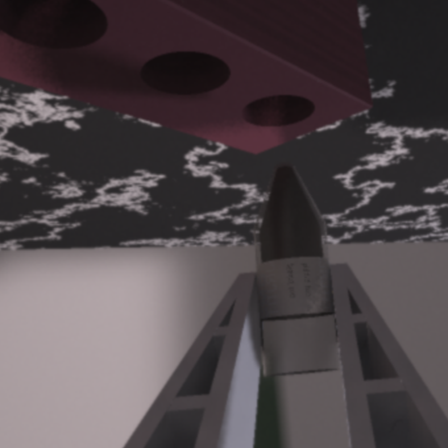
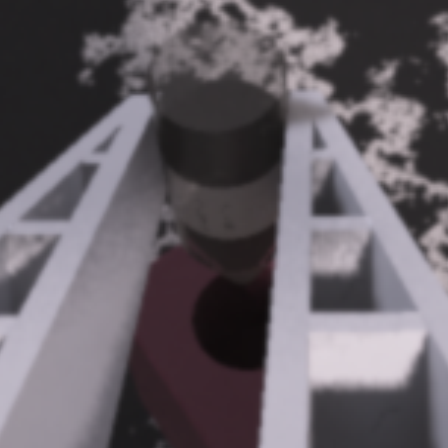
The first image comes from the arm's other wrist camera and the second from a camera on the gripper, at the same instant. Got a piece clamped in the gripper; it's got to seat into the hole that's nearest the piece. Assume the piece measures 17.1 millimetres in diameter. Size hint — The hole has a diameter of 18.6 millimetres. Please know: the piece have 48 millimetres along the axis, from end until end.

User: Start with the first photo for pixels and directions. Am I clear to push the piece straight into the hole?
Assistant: Yes. It's lined up and straight, so slide it straight in.
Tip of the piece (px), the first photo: (284, 165)
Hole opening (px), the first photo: (278, 111)
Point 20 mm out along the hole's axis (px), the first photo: (286, 188)
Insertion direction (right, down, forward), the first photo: [-0.10, -0.96, 0.27]
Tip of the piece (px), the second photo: (242, 271)
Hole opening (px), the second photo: (249, 316)
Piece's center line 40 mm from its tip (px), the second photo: (221, 114)
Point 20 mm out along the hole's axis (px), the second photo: (239, 253)
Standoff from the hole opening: 14.2 mm
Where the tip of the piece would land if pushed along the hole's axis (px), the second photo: (249, 315)
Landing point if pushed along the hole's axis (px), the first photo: (278, 112)
